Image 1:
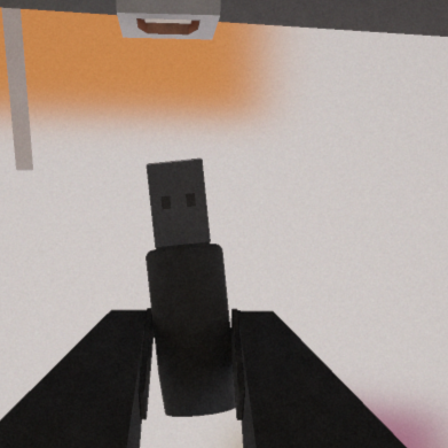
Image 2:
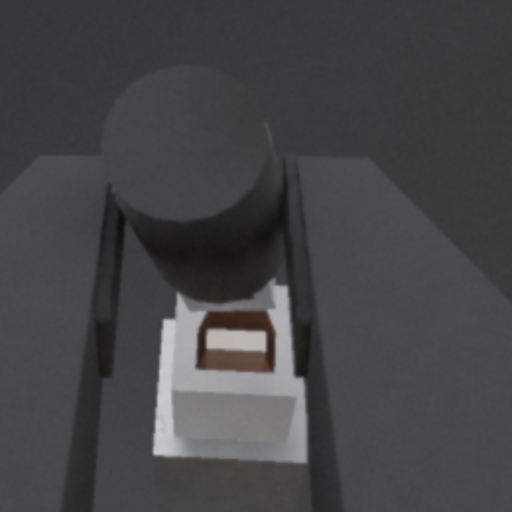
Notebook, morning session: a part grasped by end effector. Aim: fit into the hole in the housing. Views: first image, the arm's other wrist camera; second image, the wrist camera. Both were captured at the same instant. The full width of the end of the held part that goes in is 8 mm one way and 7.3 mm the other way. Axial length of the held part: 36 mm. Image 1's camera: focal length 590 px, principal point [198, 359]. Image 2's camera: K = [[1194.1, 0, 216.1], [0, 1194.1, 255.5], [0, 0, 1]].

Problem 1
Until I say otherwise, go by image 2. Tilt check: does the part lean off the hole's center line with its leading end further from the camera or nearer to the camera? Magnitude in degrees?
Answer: further, 12°
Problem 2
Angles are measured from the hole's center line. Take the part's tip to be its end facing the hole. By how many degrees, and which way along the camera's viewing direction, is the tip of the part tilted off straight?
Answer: 12° away from the camera
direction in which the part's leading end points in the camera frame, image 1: [-0.10, -0.99, -0.08]
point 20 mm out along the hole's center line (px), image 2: [242, 257]
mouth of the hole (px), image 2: [236, 337]
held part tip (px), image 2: [232, 273]
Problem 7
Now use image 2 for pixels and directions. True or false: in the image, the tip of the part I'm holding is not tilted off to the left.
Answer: True
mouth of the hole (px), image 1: [168, 27]
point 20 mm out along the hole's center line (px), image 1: [168, 177]
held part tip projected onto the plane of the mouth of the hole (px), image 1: [174, 25]
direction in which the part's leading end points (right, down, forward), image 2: [0.10, 0.25, 0.96]
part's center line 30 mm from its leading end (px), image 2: [195, 172]
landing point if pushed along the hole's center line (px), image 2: [228, 345]
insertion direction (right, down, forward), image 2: [-0.01, 0.43, 0.90]
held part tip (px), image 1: [175, 166]
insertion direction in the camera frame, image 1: [0.01, -0.96, -0.27]
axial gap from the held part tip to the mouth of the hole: 19 mm
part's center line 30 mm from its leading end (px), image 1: [196, 369]
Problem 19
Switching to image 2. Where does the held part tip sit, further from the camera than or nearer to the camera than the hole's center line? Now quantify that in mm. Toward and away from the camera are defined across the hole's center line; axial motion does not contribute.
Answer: nearer, 1 mm
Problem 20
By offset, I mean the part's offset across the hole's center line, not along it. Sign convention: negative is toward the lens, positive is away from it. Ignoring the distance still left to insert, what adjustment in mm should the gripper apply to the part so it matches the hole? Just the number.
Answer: 1
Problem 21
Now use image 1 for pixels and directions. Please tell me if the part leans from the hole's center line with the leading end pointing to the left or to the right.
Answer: left
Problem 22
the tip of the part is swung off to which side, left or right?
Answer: left
